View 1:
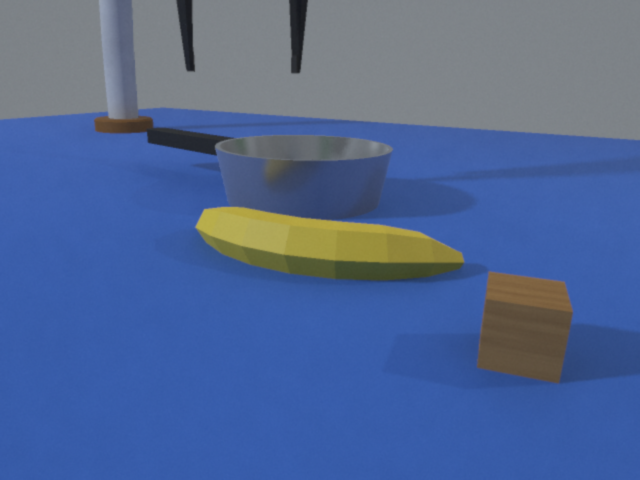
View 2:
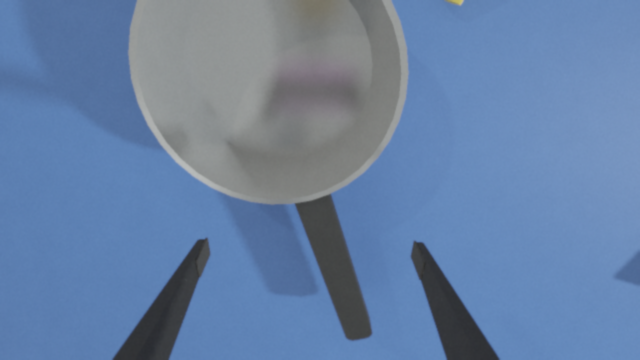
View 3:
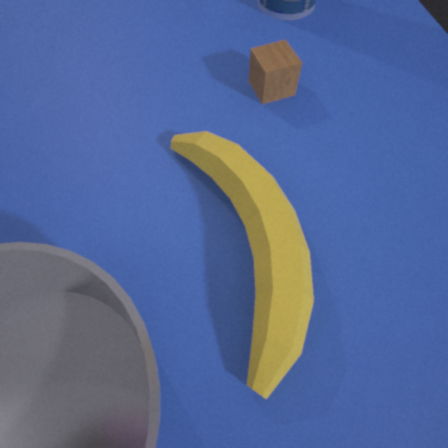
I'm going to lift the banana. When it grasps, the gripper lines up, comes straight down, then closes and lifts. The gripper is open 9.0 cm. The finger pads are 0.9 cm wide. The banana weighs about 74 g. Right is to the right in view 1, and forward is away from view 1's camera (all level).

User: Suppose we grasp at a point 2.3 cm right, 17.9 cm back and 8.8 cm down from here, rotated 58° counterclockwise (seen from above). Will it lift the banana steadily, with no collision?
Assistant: Yes.
